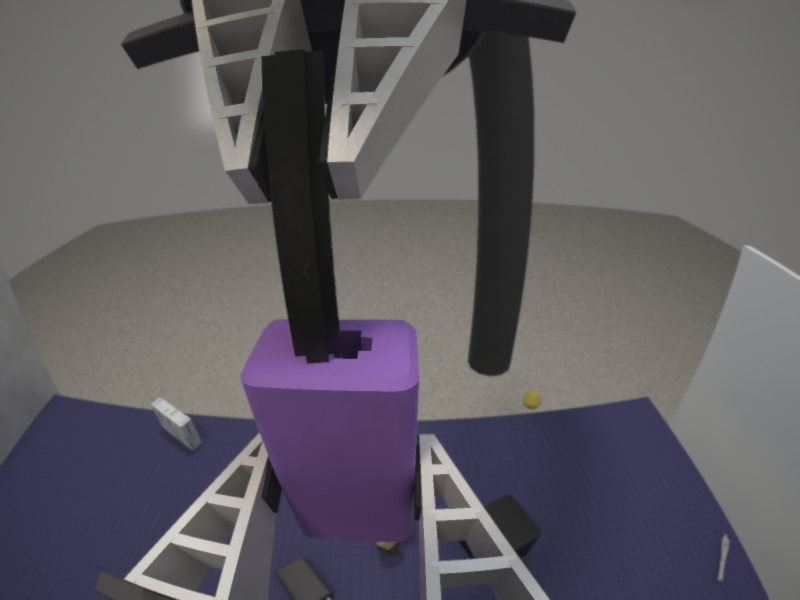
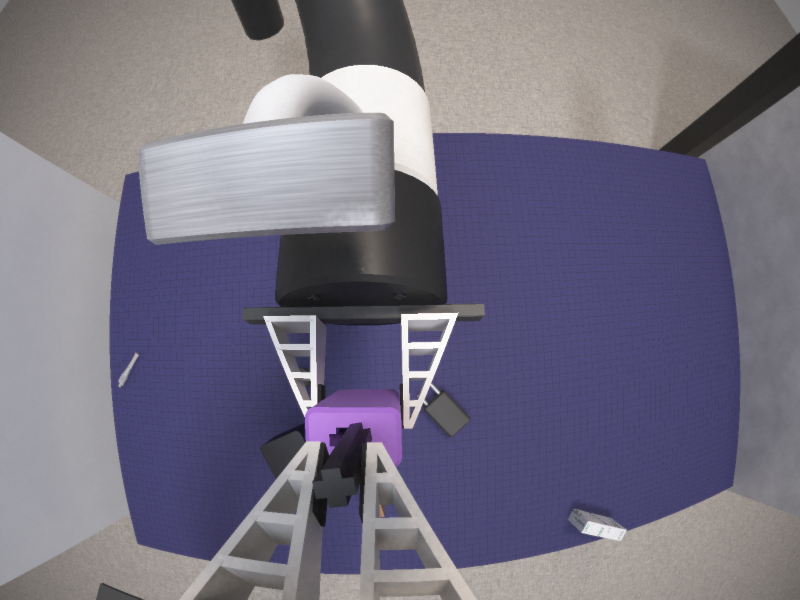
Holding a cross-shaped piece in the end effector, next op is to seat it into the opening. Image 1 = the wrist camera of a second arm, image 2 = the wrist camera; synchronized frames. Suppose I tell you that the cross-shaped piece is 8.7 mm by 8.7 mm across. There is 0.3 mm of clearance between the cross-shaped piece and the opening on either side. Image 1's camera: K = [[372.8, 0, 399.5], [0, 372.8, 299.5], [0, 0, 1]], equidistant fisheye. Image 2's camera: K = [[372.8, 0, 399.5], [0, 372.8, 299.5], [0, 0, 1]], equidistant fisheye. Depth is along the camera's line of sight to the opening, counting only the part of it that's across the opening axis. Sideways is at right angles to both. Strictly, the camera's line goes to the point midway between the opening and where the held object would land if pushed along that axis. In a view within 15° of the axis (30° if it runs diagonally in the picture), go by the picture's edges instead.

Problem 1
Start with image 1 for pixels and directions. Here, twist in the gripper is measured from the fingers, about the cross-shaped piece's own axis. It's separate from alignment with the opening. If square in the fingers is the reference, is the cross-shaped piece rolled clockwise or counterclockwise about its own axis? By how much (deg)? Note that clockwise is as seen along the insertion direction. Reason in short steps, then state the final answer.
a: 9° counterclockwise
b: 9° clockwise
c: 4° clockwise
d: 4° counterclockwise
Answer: Across its tip, its midline runs from (295, 350) to (341, 347)
Square in the fingers, that would run from (296, 348) to (341, 349)
So it's rolled about 9° counterclockwise
Answer: a

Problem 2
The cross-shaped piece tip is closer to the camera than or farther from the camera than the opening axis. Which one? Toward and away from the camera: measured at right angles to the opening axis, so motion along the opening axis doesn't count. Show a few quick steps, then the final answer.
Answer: Image 1: tip at (318, 348), opening at (347, 343)
Image 2: tip at (358, 435), opening at (342, 440)
Let g be the gap along the axis, d the offset away from image 1's camera, and s the offset to the right in image 1
s ≈ -5.7 mm
In image 1 it looks -0.4 mm out along the axis: 0.81 g + 0.58 d + 0.03 s = -0.4
In image 2 it looks 3.6 mm across the axis (right is positive): 0.7 d - 0.72 s = 3.6
Solving: g = 0.2 mm, d = -0.7 mm
Answer: closer

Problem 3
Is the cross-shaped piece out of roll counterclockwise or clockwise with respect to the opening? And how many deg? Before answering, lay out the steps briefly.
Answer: Across its tip, its midline runs from (295, 350) to (341, 347)
Matched to the opening, that would run from (296, 348) to (341, 349)
So it's rolled about 9° counterclockwise
Answer: counterclockwise, 9°

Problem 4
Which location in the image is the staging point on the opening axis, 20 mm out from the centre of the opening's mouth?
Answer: (339, 244)

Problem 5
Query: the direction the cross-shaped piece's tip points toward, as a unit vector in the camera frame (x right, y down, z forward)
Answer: [0.00, 0.87, 0.49]

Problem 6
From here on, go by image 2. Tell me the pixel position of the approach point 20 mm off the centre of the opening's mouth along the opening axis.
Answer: (333, 456)

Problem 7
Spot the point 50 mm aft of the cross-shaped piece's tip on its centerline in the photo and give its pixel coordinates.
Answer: (334, 487)

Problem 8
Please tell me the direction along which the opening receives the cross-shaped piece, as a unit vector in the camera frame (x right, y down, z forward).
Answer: [-0.01, 0.14, 0.99]

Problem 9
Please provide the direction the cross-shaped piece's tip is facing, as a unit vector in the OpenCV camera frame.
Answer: [-0.01, 0.14, 0.99]

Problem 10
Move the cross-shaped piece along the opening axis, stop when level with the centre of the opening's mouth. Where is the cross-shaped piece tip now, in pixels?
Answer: (358, 435)

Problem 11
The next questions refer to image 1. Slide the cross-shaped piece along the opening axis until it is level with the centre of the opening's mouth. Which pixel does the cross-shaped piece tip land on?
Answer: (318, 349)
